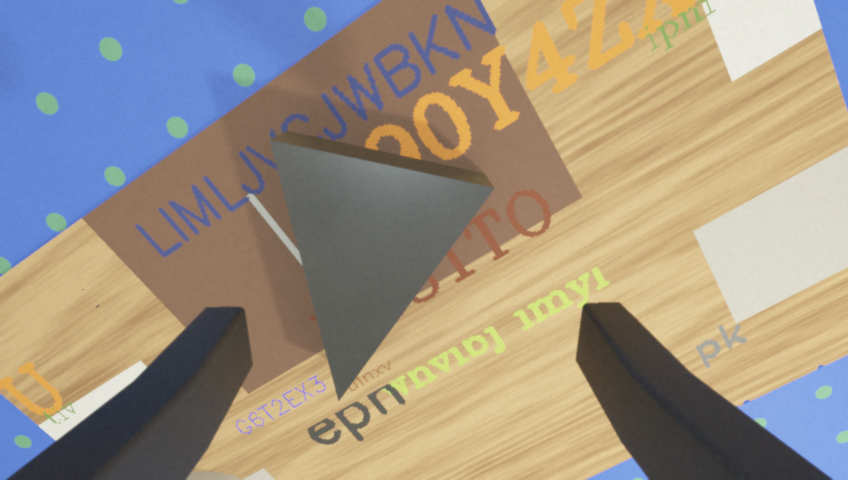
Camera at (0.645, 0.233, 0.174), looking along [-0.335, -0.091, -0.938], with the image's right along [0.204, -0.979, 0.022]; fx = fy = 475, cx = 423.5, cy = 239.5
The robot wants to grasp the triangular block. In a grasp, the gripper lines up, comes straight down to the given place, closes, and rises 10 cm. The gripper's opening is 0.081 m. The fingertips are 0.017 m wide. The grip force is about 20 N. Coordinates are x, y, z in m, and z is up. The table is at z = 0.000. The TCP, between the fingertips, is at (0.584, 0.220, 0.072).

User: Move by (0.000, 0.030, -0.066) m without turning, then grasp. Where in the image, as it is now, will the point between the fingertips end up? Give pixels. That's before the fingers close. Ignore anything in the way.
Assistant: (335, 228)

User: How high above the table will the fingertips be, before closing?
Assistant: 0.006 m

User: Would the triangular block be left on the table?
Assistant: Yes
